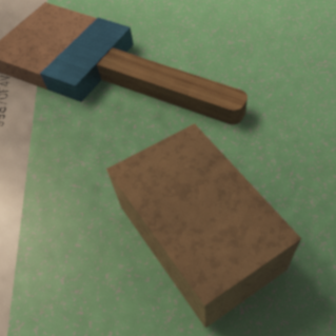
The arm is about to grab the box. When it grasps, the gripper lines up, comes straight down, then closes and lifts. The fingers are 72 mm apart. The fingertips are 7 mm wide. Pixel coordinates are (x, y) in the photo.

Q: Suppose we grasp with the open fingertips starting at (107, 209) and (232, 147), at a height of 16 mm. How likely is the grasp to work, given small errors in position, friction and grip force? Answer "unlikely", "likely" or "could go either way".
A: likely
